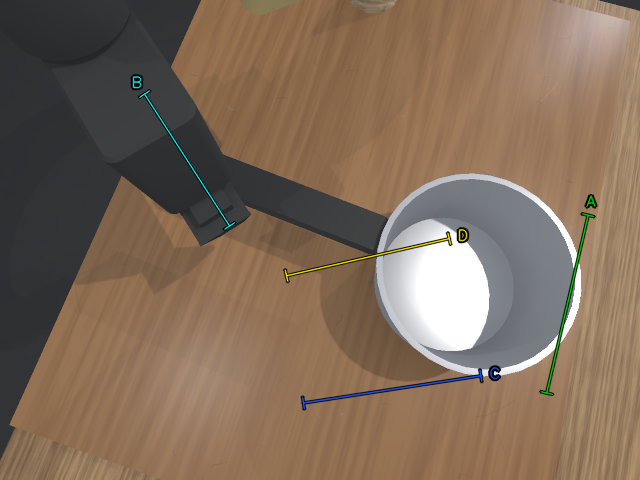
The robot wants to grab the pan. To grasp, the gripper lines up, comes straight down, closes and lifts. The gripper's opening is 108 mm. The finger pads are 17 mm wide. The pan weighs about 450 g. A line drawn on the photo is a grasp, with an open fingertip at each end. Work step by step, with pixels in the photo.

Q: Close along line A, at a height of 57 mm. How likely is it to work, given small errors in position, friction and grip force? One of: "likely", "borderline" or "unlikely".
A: Open fingertips: [546, 393] and [588, 215]
Way in: clear.
The fingers overlap it by 7 mm from their tips.
They meet a corner or a slope.
That's too steep for friction to hold.
Answer: unlikely
